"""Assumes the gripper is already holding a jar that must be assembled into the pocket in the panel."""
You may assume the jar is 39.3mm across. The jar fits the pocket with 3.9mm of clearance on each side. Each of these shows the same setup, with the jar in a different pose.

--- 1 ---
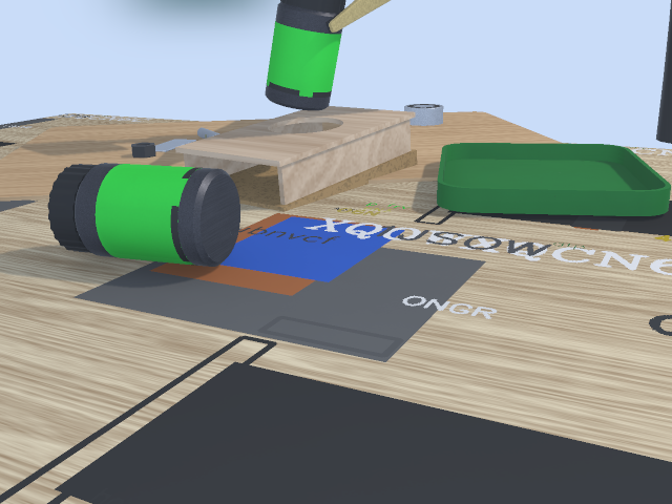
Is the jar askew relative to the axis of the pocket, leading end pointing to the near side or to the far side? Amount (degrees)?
2° to the far side

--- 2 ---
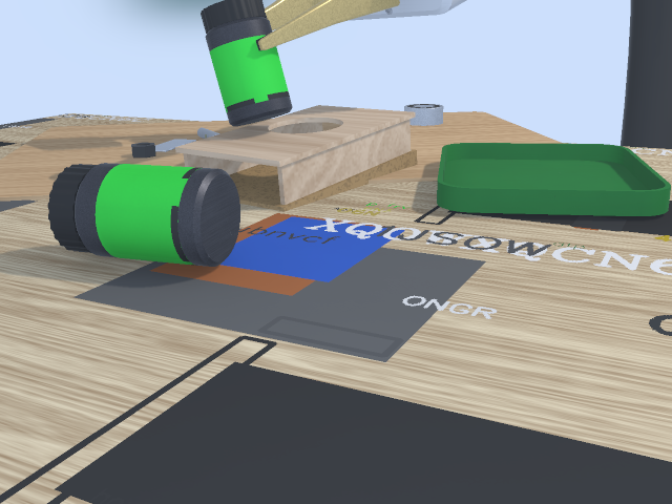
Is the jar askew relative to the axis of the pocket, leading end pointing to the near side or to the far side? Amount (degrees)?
14° to the near side

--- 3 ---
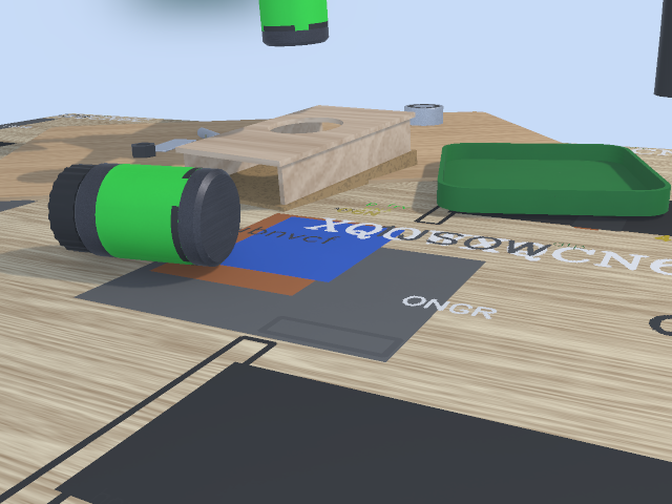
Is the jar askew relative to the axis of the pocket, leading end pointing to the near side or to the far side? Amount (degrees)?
0°

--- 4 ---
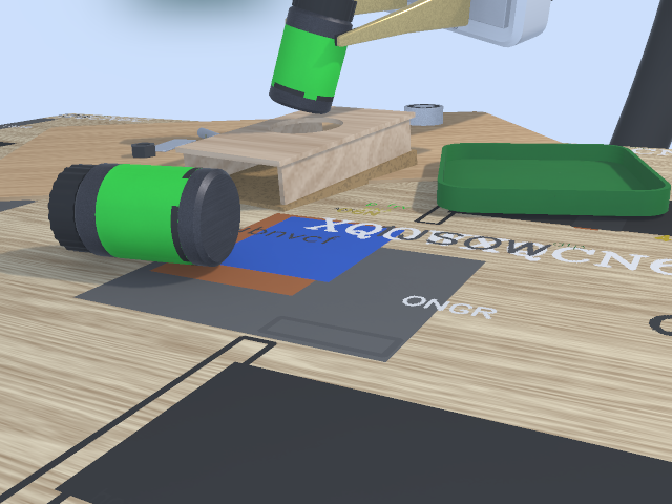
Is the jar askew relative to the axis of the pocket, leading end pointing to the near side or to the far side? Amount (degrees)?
0°

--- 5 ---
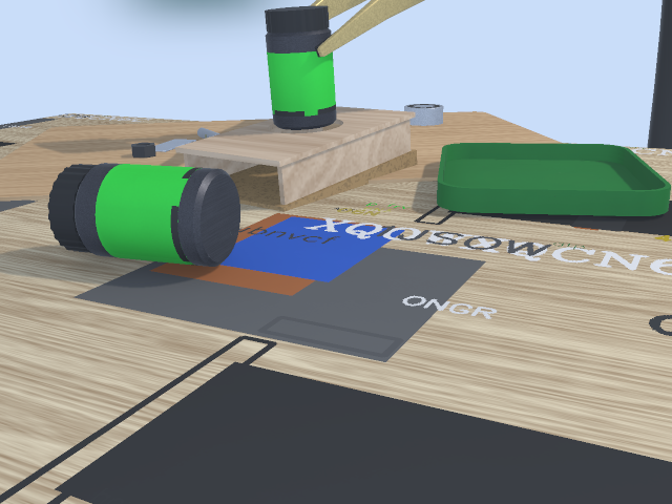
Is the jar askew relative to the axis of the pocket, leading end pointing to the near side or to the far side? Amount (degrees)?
0°

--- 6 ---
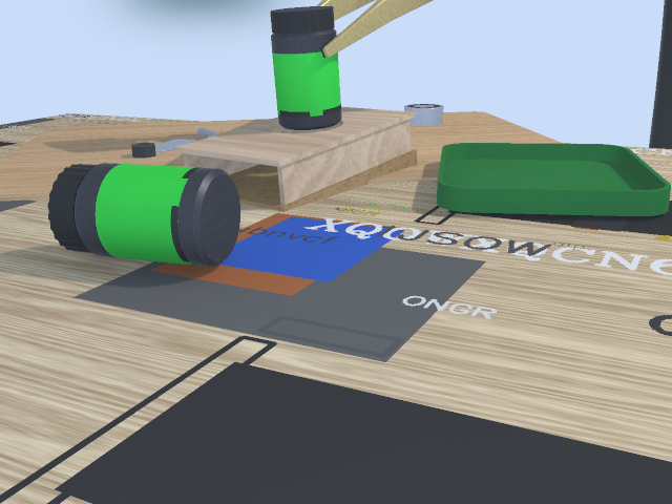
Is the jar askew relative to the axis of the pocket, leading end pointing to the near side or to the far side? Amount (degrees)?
0°

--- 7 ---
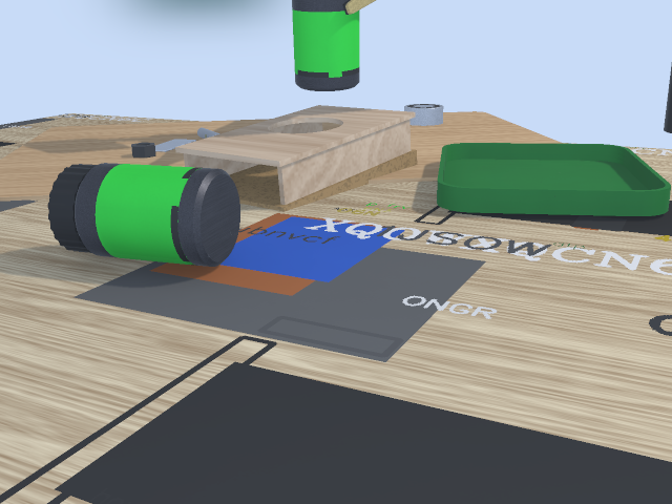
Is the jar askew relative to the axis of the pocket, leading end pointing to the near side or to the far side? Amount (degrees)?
3° to the far side

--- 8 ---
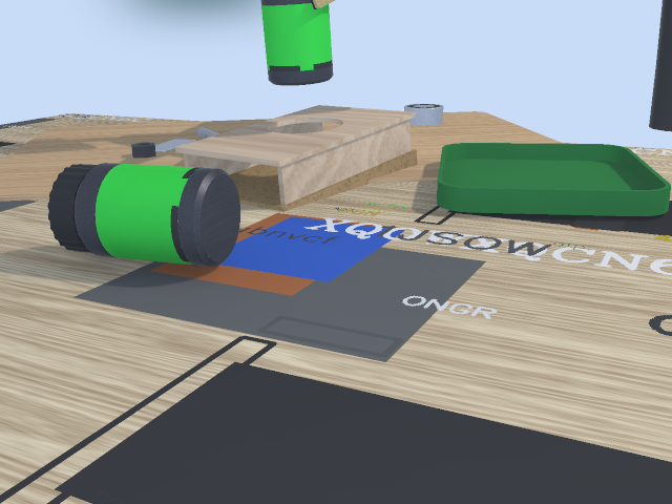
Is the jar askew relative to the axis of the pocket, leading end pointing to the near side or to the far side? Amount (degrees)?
0°
